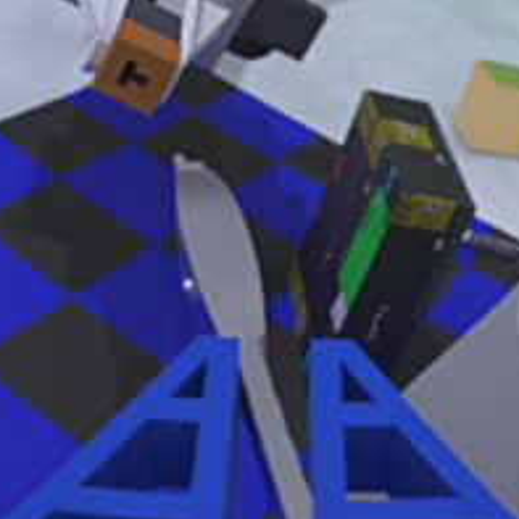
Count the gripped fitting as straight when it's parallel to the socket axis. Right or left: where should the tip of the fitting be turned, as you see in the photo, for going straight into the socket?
right

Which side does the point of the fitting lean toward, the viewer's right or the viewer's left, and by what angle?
The viewer's left, 7.3°

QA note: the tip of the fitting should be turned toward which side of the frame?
Right

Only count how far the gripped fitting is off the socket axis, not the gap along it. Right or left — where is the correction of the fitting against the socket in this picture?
Left

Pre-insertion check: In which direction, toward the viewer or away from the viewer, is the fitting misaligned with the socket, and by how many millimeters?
Away from the viewer, 6.8 mm

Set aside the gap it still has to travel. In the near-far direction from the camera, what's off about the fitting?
It's too far from the camera.

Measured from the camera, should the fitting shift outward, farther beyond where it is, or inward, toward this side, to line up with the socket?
Inward

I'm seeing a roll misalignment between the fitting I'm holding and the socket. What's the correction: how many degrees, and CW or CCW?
28.4° CW

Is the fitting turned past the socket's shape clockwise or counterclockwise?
counterclockwise

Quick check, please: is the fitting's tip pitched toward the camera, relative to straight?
No
